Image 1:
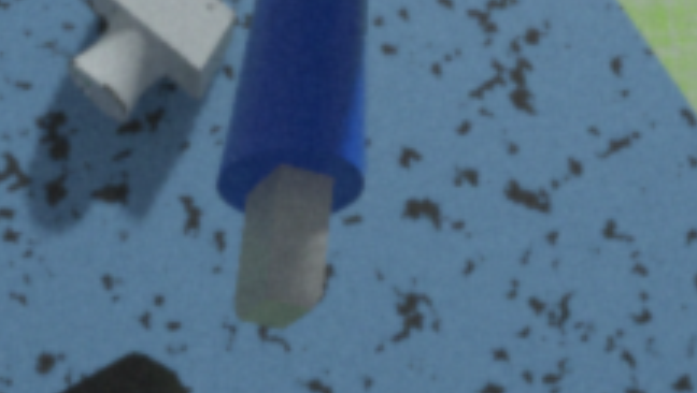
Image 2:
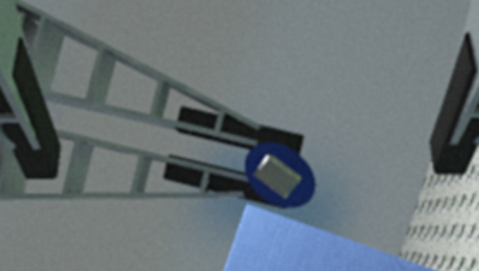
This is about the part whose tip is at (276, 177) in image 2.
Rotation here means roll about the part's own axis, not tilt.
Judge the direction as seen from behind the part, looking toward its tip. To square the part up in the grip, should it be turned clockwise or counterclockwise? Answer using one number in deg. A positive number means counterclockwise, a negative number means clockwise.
-23
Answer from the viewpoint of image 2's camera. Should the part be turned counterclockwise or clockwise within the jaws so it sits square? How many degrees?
counterclockwise, 23°
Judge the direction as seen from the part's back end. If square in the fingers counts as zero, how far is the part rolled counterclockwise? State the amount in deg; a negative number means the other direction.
23
